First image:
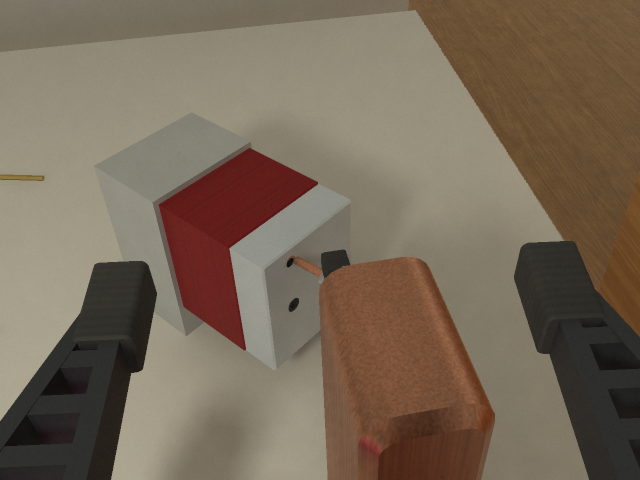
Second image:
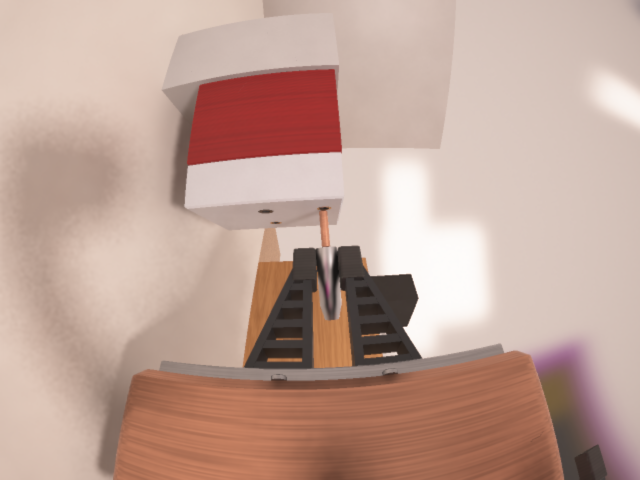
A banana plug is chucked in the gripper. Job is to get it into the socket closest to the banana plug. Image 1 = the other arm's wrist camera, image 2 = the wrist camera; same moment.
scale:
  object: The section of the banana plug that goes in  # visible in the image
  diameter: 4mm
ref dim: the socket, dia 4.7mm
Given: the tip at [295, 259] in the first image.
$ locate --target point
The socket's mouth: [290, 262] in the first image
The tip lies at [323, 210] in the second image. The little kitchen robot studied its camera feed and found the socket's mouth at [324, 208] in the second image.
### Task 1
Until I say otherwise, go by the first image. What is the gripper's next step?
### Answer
Shift the banana plug 2.4 mm down in the image and 2.5 mm toward the camera. Then push it straight in.
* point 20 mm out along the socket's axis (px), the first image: [323, 282]
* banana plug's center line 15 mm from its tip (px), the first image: [320, 273]
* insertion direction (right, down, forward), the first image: [-0.75, -0.41, 0.51]
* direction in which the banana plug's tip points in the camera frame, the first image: [-0.76, -0.38, 0.53]
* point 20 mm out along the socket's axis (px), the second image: [326, 251]
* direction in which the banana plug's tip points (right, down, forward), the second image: [-0.08, -0.99, 0.12]
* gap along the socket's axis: 0.2 mm
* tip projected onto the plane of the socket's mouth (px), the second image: [323, 210]
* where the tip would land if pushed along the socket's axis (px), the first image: [295, 259]
